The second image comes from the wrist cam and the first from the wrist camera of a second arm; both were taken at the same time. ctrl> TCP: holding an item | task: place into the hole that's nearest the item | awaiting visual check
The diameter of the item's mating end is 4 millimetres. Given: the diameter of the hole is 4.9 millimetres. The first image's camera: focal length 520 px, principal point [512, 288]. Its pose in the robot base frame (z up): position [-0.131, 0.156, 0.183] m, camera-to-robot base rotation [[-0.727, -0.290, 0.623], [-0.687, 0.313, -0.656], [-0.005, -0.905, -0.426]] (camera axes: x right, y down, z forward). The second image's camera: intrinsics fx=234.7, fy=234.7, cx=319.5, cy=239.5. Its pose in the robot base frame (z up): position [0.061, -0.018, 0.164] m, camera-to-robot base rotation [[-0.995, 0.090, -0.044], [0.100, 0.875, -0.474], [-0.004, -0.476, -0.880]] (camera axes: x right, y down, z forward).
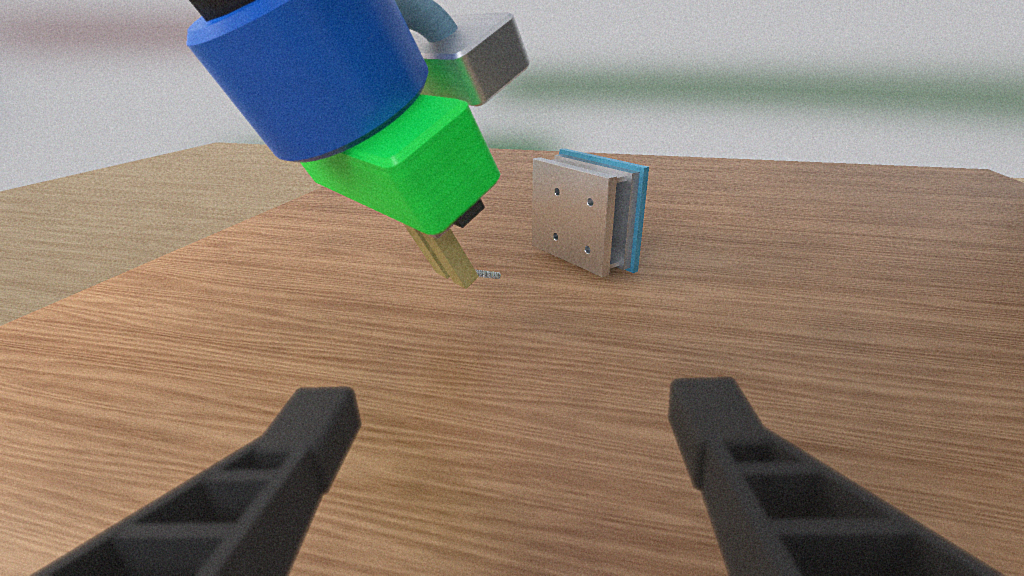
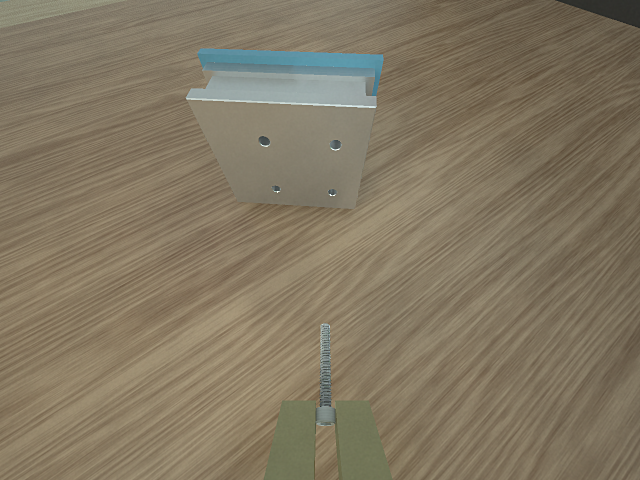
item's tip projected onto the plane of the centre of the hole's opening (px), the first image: [588, 249]
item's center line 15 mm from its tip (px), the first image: [478, 273]
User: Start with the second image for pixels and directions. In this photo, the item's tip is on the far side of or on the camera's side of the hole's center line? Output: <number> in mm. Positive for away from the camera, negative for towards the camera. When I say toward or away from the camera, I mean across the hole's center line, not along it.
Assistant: -0.7
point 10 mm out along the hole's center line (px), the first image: [575, 253]
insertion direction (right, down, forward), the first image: [0.81, -0.26, 0.53]
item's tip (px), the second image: [325, 325]
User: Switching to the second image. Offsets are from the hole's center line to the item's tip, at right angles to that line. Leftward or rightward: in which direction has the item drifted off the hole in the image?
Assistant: Rightward
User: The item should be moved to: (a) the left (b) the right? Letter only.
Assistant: a
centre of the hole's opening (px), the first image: [587, 249]
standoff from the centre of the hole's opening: 69.0 mm
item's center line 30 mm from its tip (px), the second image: [325, 417]
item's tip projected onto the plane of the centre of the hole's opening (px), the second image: [334, 191]
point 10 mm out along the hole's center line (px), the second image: [331, 207]
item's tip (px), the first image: [498, 275]
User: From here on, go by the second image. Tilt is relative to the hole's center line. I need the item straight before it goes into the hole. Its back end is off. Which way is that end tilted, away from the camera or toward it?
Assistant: Toward the camera.
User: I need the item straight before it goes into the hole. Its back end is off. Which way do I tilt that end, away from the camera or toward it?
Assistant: Away from the camera.
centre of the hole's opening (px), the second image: [332, 192]
